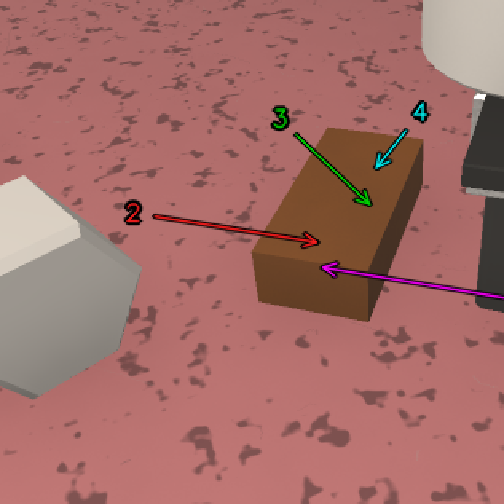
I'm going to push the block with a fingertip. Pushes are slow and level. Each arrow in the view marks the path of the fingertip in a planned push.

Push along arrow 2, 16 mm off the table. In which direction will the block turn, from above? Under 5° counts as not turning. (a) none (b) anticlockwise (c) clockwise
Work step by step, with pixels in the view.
The push goes from (154, 216) to (316, 242).
In the view, it goes mostly right.
The center of mass is at (346, 215). Projected to the push's height, it's at (345, 207).
The push's line passes below the center of mass.
Pushing right, below the center of mass, turns it counterclockwise.
Answer: b
